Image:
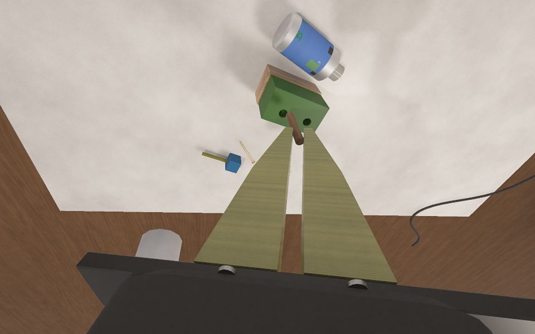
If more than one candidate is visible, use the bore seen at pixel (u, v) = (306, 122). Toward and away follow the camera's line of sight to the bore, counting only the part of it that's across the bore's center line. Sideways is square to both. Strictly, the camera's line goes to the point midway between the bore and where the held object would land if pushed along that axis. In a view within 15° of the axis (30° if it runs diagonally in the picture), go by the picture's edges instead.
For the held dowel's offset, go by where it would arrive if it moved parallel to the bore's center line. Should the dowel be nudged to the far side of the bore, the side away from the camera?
Yes
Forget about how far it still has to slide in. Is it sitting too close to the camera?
Yes
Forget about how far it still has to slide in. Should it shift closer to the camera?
No
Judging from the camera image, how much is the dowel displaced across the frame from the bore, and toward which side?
10.7 mm toward the left
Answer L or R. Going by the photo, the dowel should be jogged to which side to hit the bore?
R
